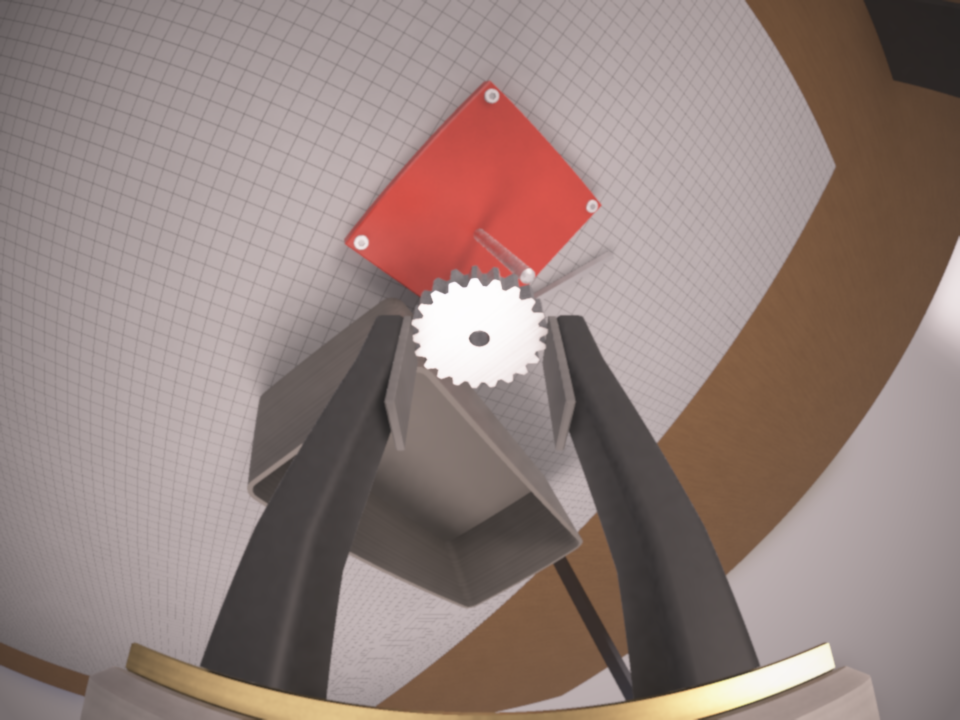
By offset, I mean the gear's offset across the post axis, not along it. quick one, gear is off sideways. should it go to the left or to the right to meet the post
to the right
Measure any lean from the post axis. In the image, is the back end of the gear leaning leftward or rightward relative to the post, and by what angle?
Leftward, 18°
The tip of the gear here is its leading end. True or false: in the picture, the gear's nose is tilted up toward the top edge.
True
